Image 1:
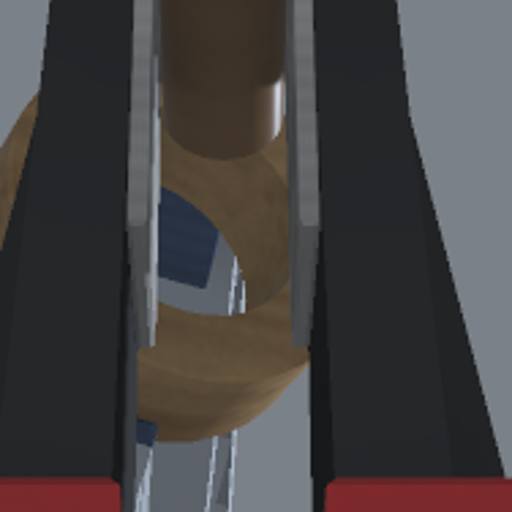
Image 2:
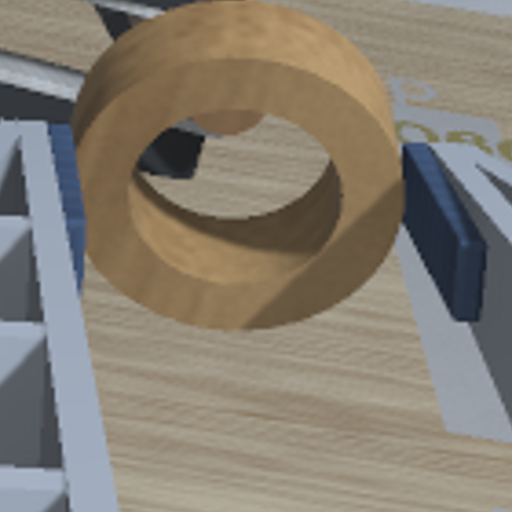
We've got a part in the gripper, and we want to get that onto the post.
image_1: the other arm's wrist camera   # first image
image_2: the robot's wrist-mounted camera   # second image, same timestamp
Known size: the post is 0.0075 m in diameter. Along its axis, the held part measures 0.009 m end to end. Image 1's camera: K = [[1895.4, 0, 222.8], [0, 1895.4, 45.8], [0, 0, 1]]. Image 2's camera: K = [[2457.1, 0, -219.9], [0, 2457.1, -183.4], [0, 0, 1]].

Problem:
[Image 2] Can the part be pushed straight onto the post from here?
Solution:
No. Swing the part's rear end 4.3 degrees to the right and 24.2 degrees toward the top of the picture, pivoting on its leading end. Then guide it straight on.
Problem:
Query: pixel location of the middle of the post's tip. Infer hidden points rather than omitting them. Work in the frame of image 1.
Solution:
(223,113)
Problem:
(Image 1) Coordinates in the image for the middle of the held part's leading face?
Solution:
(190,207)
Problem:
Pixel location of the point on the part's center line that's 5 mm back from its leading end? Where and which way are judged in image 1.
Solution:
(160,246)
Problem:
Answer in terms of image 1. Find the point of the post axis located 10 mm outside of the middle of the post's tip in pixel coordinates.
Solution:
(223,211)
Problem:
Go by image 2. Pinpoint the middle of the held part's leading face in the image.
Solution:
(231,134)
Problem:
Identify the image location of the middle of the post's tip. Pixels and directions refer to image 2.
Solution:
(227,91)
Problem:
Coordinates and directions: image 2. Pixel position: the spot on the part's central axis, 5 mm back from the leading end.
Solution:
(233,170)
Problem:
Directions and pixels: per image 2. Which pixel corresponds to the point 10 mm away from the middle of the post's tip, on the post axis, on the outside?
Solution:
(242,110)
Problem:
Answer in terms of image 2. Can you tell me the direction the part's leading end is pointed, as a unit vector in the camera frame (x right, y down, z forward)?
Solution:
[0.13, -0.45, 0.88]
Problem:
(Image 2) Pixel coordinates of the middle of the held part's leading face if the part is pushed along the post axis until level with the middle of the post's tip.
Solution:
(217,115)
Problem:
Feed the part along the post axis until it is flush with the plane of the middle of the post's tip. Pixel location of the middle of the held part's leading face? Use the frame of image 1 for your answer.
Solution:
(188,115)
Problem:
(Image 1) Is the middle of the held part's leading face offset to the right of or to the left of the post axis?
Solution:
left
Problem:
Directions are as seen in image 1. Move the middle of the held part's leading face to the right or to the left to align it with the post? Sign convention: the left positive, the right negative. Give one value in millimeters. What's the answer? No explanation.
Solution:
-2
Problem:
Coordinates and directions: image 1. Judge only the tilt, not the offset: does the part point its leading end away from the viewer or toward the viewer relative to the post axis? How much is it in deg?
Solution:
toward, 2.7 degrees
